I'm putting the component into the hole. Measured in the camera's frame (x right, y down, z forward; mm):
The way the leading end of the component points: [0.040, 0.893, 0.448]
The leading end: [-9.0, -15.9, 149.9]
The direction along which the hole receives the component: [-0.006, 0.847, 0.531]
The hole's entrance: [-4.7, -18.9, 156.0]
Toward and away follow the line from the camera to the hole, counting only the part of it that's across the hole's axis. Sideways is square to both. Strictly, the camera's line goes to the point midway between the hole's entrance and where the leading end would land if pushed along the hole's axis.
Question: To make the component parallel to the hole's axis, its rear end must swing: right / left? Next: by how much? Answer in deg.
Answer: right, 2°
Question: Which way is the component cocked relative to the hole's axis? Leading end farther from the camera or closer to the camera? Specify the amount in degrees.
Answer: closer, 6°
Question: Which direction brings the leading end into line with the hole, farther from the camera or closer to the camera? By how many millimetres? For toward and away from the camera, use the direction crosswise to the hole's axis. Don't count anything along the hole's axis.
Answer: farther, 7 mm
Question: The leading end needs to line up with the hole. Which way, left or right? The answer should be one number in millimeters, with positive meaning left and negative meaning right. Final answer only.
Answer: -5
